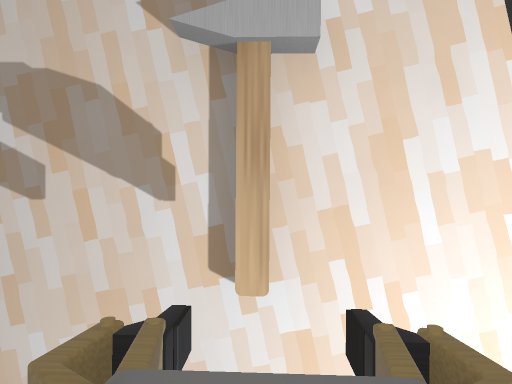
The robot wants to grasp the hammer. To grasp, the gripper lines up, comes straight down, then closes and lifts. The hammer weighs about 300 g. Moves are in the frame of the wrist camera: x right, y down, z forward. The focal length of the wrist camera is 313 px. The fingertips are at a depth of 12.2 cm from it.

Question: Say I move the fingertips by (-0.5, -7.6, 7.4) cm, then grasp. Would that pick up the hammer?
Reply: Yes

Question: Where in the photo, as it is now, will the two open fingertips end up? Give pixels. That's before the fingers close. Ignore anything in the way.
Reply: (207, 155) and (303, 155)

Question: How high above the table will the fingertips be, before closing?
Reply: 0.7 cm
